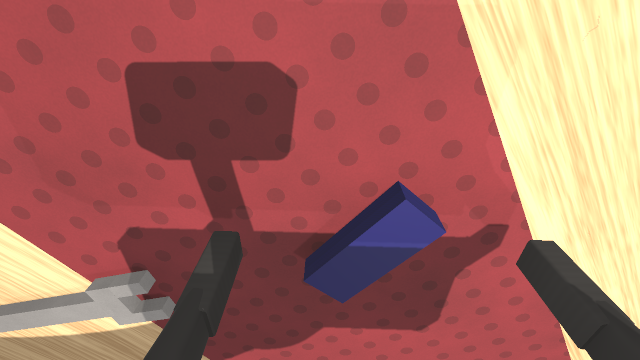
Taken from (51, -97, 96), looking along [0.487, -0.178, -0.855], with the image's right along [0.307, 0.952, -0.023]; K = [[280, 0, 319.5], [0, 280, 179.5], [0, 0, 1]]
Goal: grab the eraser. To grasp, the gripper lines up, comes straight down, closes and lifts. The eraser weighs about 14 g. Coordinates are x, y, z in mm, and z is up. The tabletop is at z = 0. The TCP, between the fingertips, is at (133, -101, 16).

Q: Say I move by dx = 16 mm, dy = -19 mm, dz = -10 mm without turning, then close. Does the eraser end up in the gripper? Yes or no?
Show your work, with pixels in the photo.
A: Open fingertips: (226, 261) and (462, 268)
Their height above the table: 6 mm
Way in: clear.
The fingers overlap it by 7 mm from their tips.
Width at the pads: 37 mm
Once gripped, the pads press on it about 5° from head-on.
Weight: about 14 g
Center of mass: (368, 247), 15 mm horizontally from the middle of where it's gripped
The pads can hold that.
Answer: Yes
